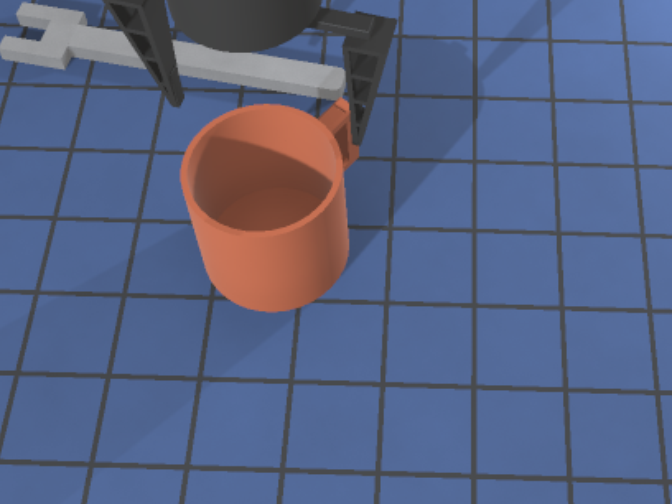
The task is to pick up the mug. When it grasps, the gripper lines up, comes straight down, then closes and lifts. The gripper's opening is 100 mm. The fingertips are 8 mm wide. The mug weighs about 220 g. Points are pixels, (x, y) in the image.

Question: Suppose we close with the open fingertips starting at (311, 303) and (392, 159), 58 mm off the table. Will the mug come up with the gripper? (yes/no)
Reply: no
